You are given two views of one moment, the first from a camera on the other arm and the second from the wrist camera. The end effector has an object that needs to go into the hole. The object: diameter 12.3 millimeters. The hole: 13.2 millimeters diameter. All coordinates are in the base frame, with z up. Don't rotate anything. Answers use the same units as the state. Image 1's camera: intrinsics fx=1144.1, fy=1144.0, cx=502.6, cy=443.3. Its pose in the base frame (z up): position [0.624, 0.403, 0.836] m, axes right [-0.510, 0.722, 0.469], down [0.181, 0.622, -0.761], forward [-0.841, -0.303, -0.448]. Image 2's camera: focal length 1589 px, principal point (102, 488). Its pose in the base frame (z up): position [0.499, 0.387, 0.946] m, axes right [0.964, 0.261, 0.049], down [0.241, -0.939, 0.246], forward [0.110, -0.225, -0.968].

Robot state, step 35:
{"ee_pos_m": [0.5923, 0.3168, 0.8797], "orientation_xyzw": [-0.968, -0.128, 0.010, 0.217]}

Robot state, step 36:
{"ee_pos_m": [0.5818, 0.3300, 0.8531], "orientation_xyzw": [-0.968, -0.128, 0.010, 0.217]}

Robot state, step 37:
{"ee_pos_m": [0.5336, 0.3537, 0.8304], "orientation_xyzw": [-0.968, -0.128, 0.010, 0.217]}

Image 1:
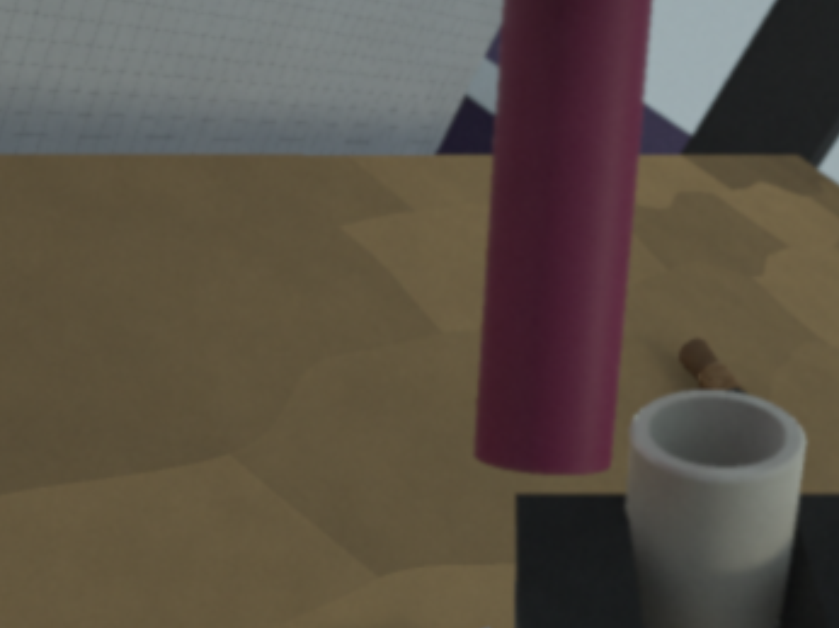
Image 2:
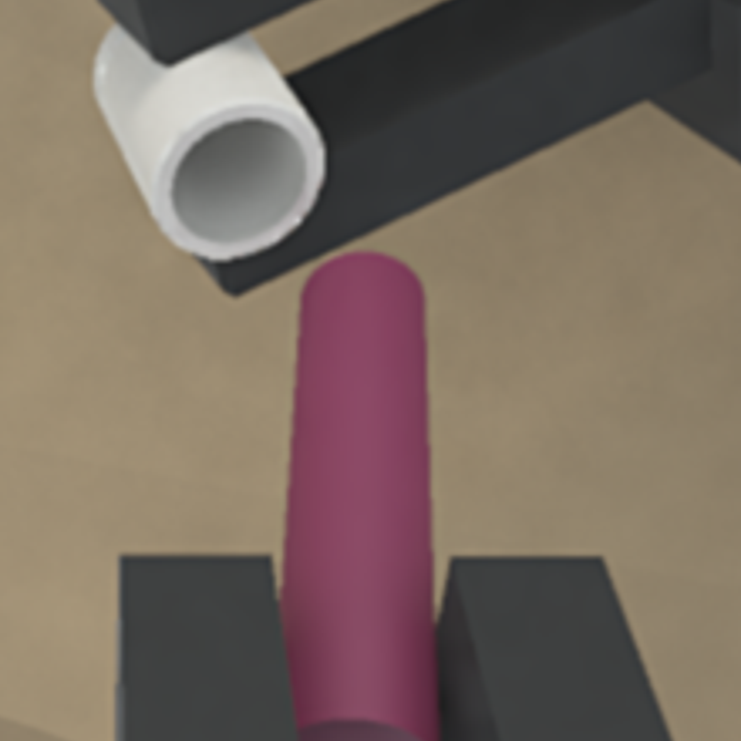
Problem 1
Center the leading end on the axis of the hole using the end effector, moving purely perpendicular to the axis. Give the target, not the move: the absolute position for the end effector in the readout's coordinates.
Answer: [0.5183, 0.3610, 0.8388]
